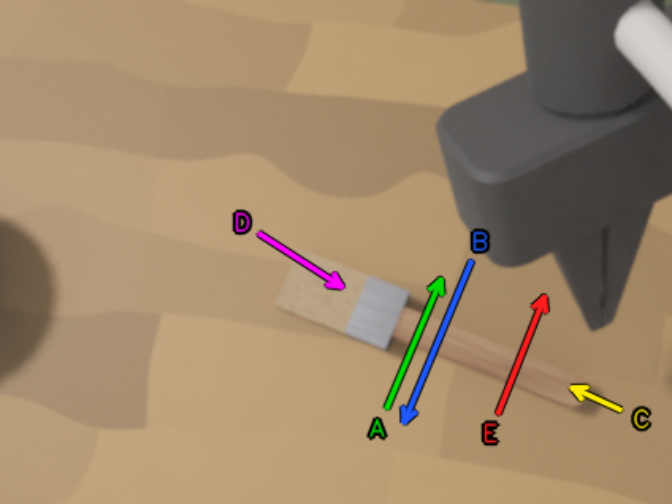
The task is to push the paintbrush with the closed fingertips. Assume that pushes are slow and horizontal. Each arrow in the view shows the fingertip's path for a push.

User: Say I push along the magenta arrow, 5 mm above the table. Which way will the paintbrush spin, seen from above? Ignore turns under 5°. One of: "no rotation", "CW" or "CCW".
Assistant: no rotation
